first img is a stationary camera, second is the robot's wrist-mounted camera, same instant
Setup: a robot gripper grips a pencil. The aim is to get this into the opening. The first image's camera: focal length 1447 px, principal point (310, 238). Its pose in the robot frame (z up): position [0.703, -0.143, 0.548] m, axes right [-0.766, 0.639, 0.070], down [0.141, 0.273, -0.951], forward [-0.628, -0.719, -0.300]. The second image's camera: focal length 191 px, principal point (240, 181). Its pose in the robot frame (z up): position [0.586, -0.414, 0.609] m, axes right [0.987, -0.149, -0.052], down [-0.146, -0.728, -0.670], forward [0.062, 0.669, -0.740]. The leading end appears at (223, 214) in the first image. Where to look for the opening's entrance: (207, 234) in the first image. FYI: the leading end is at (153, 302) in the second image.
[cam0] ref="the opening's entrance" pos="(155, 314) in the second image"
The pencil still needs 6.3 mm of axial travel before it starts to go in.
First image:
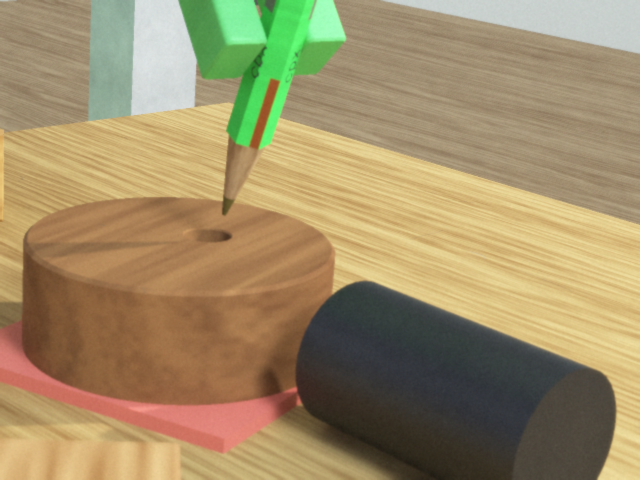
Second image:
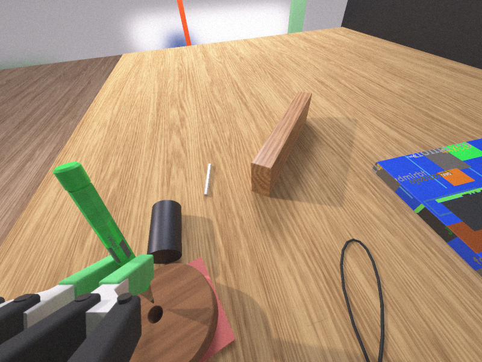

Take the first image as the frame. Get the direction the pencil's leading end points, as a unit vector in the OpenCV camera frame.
[-0.29, 0.82, 0.49]
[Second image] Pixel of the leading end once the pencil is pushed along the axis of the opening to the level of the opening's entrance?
(157, 304)
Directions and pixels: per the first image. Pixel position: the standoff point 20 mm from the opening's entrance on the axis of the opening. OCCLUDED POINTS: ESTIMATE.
(212, 145)
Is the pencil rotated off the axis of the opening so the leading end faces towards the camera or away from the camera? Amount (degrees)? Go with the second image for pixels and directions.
10 degrees towards
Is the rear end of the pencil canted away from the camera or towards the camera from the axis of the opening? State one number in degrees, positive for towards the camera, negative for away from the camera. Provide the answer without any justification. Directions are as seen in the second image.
-10
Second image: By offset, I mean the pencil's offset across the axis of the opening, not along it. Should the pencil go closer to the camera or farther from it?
Closer
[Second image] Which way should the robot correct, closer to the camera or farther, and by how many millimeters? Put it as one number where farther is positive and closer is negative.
-2 mm
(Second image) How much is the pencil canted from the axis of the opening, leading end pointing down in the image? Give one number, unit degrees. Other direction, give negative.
16
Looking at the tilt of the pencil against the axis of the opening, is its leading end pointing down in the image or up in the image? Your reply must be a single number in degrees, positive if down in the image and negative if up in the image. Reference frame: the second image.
16
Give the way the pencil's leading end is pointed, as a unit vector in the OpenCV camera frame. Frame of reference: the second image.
[0.13, 0.86, 0.49]
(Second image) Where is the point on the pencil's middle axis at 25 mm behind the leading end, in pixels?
(139, 280)
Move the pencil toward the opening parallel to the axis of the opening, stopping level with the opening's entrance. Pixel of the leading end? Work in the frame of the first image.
(222, 242)
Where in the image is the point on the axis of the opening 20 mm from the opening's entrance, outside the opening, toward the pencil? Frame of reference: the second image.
(142, 309)
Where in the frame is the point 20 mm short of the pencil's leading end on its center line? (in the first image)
(249, 134)
